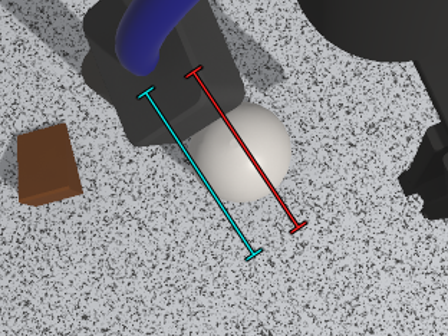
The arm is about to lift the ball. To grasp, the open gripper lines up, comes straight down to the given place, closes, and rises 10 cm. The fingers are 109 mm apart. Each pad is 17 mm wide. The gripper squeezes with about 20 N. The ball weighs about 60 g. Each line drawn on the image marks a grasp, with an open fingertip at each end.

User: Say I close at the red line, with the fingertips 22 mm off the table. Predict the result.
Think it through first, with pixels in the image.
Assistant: Open fingertips: (193, 72) and (298, 227)
Way in: clear.
The fingers overlap it by 35 mm from their tips.
Width at the pads: 57 mm
Once gripped, the pads press on it head-on.
Weight: about 60 g
Center of mass: (240, 152), 3 mm horizontally from the middle of where it's gripped
The pads can hold that.
Answer: It's held firmly, and lifts cleanly.
